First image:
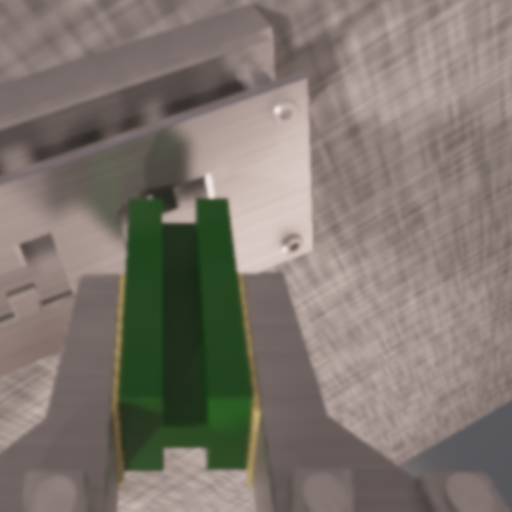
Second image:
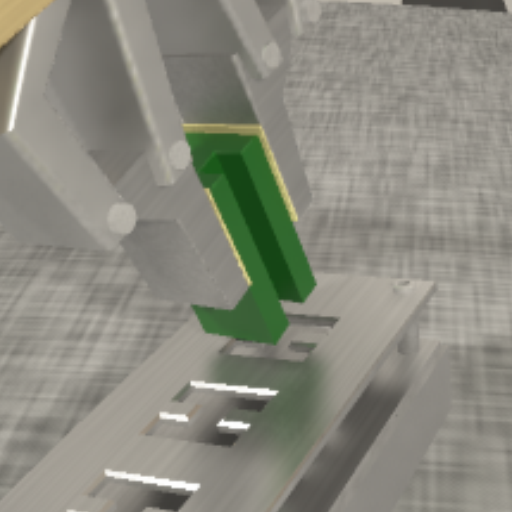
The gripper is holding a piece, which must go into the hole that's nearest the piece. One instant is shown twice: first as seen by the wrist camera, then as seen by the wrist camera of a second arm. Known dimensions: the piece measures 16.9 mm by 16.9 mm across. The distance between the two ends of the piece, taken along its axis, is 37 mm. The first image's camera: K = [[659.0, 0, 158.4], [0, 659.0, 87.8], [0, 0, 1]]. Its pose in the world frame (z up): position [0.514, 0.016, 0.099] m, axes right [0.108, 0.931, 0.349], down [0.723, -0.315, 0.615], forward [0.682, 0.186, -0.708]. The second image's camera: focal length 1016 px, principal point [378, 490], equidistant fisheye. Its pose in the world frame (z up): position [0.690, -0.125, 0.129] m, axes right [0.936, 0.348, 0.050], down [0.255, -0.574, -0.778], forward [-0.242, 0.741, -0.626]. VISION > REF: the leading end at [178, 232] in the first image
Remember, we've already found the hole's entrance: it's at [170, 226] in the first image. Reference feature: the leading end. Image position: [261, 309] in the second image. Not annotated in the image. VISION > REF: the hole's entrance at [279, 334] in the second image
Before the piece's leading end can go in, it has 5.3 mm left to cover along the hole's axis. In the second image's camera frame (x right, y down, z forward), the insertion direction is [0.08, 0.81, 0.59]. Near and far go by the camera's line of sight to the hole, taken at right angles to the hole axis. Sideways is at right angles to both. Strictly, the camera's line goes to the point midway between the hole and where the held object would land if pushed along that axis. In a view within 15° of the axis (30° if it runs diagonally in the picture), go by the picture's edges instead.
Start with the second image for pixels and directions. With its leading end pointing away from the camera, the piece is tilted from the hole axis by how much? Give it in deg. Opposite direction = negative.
15.4

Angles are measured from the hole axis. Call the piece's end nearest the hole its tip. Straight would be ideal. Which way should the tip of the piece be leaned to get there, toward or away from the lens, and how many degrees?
Toward the lens, 15.4°

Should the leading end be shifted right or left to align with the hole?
Right

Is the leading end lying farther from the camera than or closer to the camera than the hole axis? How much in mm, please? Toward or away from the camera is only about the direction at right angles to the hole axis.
1.8 mm farther

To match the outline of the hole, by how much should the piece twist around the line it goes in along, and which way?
Anticlockwise, 8.5°.

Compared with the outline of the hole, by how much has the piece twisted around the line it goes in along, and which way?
Clockwise, 8.5°.

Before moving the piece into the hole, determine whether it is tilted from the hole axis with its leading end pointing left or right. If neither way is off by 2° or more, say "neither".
Right

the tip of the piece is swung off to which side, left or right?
right
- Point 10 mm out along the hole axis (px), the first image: [190, 264]
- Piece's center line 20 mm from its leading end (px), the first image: [181, 328]
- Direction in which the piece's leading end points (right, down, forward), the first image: [0.00, -0.54, 0.84]
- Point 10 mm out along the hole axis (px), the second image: [273, 289]
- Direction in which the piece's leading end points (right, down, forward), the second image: [0.24, 0.58, 0.78]
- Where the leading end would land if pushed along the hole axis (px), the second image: [265, 333]
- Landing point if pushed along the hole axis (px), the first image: [168, 213]
